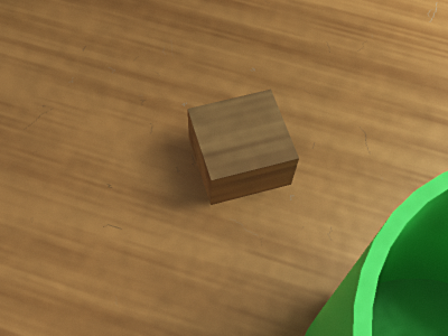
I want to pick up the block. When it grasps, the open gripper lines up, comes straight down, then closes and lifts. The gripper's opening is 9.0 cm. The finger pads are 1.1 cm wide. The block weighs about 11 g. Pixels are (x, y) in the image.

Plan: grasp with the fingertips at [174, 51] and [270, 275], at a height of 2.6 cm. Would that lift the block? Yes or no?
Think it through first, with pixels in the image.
Way in: clear.
Between the pads: nothing. They close 0.7 cm short of it.
Answer: No
